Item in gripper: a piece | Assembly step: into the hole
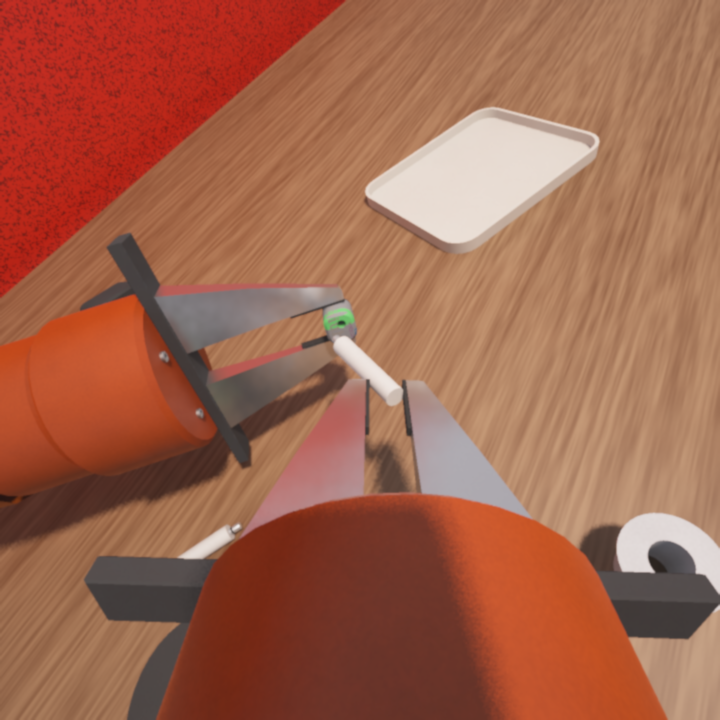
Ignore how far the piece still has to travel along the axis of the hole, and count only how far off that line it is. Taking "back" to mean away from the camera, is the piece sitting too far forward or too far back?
too far back
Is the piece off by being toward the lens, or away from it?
Away from the lens, 2 mm.
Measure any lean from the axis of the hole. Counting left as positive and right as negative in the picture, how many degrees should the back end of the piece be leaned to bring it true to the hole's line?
23°
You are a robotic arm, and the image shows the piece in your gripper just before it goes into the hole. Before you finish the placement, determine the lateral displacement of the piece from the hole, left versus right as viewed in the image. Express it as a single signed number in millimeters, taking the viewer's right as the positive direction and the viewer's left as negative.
-4 mm
